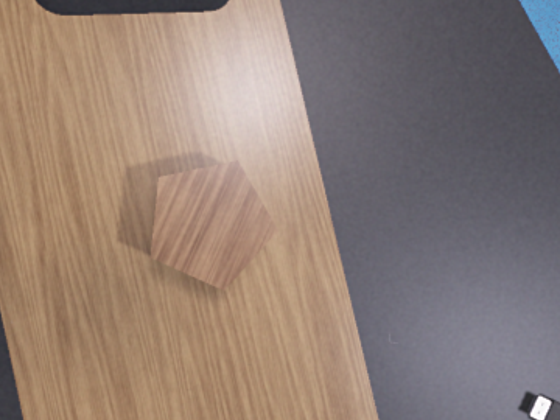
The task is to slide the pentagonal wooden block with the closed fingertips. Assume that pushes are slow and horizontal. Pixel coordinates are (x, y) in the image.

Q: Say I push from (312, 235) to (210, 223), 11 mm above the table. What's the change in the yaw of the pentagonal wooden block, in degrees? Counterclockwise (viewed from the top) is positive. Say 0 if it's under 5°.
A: 0
